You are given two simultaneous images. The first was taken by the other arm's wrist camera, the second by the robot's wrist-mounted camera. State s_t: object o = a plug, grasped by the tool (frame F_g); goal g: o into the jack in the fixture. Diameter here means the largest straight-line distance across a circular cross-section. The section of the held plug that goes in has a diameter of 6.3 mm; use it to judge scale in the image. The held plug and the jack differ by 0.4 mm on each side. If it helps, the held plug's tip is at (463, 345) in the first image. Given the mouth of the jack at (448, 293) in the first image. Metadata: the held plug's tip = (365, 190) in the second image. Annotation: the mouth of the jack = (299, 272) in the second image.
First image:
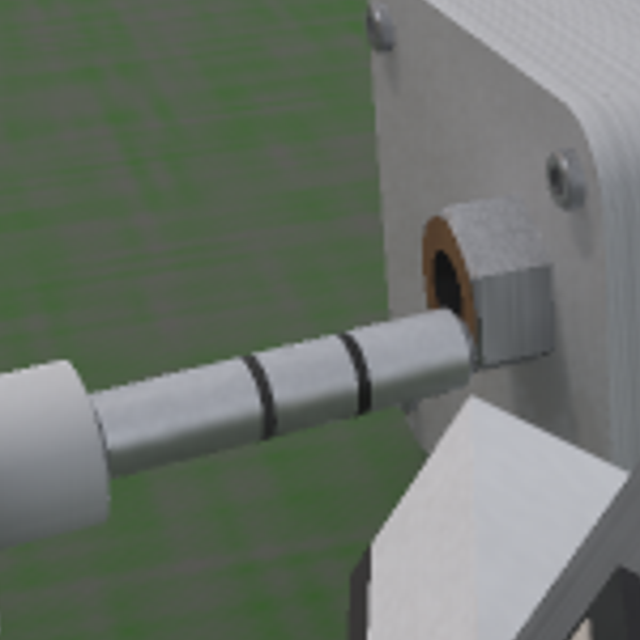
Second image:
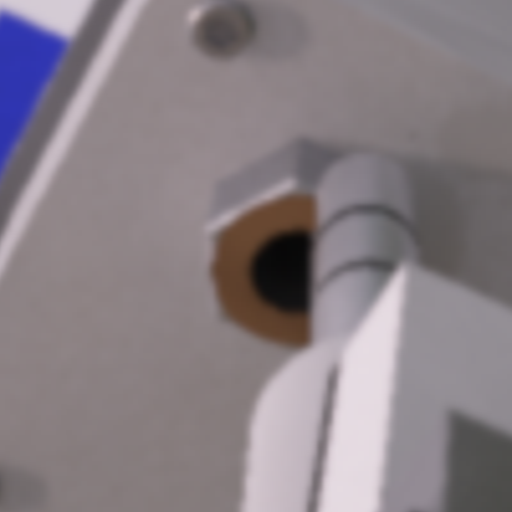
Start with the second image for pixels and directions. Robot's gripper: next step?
Swing the plug's back end 2° left and 5° away from the camera, pivoting on its leading end. Move the plug 3.8 mm left and 8.2 mm away from the camera. Then push it straight in.
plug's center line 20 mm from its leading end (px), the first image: (214, 408)
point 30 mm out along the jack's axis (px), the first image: (73, 364)
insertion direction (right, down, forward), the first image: [0.94, -0.18, 0.30]
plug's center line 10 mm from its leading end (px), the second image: (366, 257)
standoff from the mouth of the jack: 2.1 mm
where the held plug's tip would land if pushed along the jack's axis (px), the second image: (366, 175)
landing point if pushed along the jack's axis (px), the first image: (488, 340)
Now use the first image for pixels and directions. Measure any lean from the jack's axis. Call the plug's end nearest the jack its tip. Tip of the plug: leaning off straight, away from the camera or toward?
Away
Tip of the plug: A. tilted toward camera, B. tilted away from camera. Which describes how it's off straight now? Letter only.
B
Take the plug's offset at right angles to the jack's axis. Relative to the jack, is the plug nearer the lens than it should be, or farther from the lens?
Nearer
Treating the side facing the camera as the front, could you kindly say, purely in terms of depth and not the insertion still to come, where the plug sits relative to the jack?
In front of it
